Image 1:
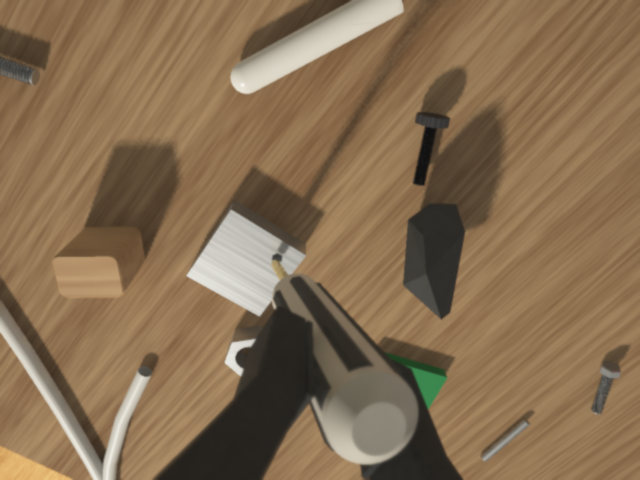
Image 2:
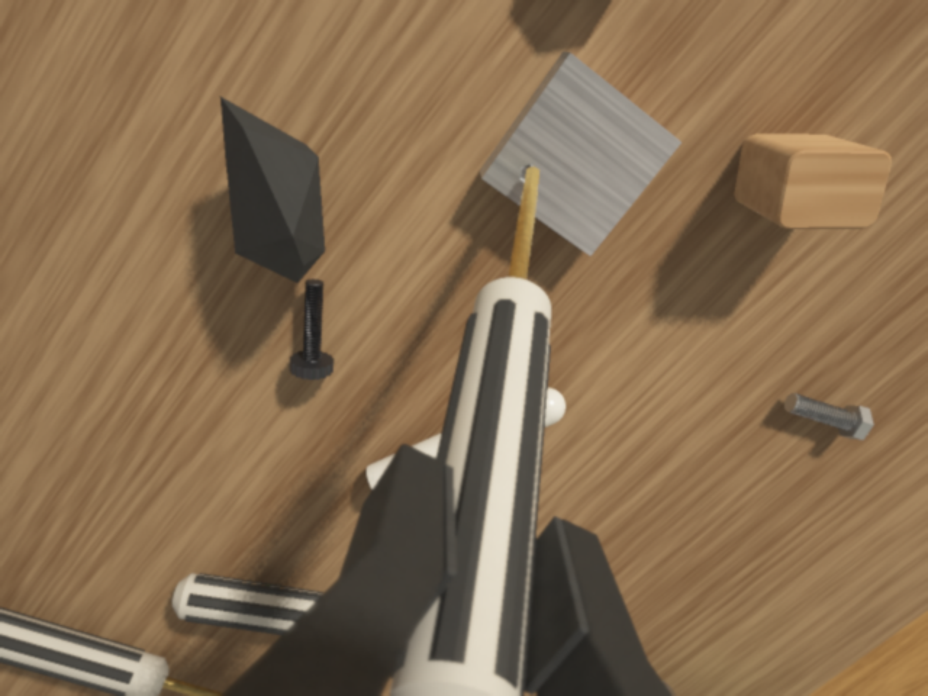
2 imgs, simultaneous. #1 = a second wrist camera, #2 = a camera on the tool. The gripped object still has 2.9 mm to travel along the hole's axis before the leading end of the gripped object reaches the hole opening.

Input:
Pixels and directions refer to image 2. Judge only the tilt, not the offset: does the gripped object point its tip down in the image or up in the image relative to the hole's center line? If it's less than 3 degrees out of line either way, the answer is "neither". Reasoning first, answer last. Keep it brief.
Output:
Tip at (533,172)
50 mm back along its center line: (513,301)
If it were straight, that would be at (569,228)
The difference has a component of 78.1 px down in the image
At about 5.48 px/mm, that's 78.1 / 5.48 = 14.3 mm
Its tail end leans asin(14.3 / 50) = 17° that way, so its tip points up in the image
Final answer: Up

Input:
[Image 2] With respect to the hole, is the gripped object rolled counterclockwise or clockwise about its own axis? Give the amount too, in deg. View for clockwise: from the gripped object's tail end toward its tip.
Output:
5 degrees counterclockwise
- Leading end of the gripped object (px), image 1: (275,263)
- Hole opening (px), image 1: (277,258)
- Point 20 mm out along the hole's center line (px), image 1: (274,283)
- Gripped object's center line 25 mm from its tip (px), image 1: (283,277)
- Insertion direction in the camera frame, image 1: [-0.03, -0.42, 0.91]
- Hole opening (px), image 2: (528,174)
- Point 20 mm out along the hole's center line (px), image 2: (539,192)
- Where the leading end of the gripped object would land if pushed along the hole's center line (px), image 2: (531,170)
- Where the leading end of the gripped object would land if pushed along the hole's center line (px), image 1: (275,260)
